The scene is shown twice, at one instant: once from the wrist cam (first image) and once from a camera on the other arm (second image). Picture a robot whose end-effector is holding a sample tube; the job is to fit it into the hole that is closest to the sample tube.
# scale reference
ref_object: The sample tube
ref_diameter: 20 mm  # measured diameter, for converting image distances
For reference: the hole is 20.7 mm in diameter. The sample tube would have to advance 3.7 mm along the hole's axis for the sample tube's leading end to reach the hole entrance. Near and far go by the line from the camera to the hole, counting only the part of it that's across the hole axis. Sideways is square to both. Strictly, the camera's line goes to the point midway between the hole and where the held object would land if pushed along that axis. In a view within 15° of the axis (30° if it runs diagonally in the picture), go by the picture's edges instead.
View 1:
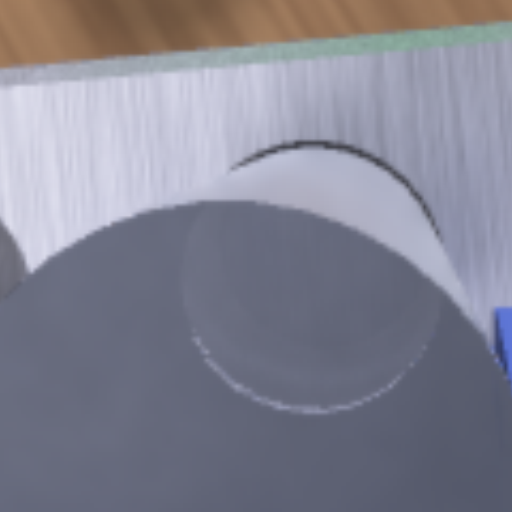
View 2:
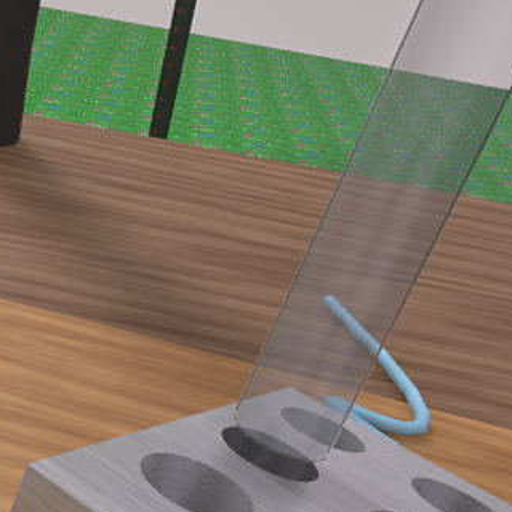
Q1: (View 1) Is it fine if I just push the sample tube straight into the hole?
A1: Yes. It's lined up and straight, so slide it straight in.

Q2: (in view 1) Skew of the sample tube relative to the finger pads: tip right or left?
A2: Right
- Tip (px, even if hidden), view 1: (312, 279)
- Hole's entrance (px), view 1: (313, 273)
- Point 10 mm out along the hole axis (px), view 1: (309, 282)
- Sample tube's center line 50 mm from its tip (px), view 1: (293, 333)
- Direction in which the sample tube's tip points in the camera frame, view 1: [0.04, 0.11, 0.99]
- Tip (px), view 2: (278, 437)
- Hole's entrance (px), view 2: (269, 452)
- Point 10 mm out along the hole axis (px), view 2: (290, 409)
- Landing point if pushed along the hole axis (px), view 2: (270, 453)
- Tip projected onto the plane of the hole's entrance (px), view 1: (313, 276)
